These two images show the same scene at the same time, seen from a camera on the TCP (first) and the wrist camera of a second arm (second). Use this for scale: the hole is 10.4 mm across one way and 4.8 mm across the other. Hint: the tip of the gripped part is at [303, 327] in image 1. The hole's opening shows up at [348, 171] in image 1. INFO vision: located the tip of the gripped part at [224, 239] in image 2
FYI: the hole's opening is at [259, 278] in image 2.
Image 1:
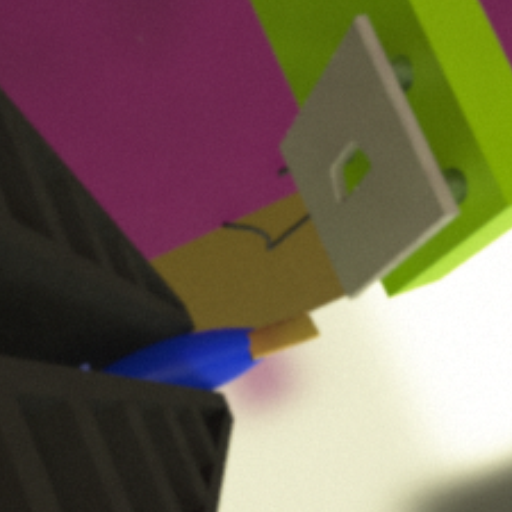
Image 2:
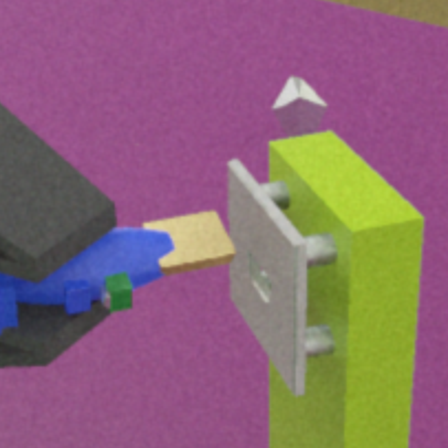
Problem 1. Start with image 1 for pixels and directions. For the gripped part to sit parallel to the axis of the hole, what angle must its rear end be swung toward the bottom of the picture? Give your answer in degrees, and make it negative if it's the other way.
0
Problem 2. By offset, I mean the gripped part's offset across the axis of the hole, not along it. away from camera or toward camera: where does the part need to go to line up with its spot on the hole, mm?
toward camera, 6.9 mm
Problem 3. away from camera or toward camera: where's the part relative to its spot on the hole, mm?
away from camera, 6.9 mm
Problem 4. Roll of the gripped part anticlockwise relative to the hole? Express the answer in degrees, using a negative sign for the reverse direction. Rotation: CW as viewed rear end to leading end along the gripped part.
-13
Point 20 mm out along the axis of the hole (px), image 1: [225, 199]
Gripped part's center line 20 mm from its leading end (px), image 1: [183, 368]
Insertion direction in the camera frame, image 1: [0.83, -0.33, 0.45]
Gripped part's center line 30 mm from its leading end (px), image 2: [28, 277]
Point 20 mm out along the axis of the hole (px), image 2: [145, 301]
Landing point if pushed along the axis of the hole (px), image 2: [289, 227]
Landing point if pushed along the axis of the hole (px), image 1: [358, 308]
